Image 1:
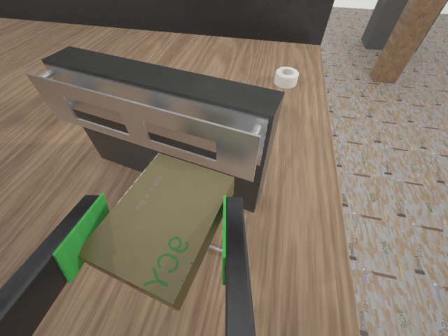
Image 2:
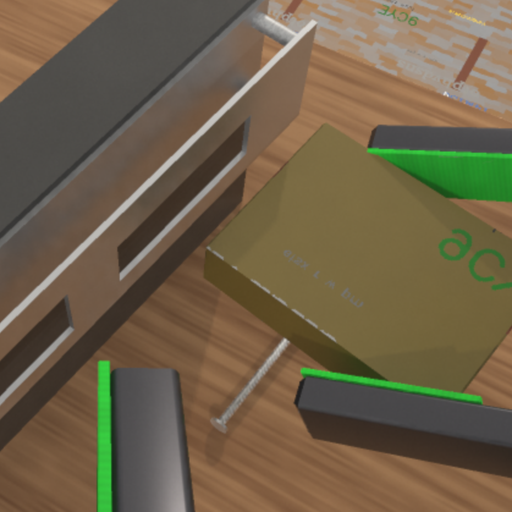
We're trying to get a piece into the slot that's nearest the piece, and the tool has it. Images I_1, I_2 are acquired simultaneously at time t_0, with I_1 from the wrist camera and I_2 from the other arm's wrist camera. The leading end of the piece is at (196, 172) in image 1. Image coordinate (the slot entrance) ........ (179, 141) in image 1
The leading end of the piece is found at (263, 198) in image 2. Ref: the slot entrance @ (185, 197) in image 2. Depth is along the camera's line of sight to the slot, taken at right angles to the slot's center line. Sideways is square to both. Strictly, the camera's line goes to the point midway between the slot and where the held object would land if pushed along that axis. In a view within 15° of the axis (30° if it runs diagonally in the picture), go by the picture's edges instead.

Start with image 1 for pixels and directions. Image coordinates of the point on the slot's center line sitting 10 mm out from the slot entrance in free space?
(172, 150)

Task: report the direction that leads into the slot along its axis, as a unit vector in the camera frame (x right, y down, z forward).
[0.39, -0.71, 0.59]

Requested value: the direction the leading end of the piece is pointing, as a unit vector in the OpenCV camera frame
[0.38, -0.71, 0.59]

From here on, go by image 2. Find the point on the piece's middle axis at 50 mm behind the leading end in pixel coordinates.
(408, 298)

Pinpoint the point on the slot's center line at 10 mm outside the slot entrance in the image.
(213, 216)

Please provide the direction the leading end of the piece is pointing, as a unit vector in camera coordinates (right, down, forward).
[-0.74, -0.57, 0.37]

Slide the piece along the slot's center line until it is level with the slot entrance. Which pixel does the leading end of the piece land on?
(227, 173)

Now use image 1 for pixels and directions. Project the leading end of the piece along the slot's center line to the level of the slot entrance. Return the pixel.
(205, 158)

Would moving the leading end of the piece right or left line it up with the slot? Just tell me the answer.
left

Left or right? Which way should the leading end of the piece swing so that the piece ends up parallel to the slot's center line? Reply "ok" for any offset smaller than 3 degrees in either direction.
ok

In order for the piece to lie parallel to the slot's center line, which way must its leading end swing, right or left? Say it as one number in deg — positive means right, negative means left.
0

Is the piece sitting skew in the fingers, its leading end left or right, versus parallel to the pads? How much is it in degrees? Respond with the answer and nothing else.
right, 22 degrees

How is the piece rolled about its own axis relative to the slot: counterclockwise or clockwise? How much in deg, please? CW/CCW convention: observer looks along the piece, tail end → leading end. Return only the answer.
0 degrees
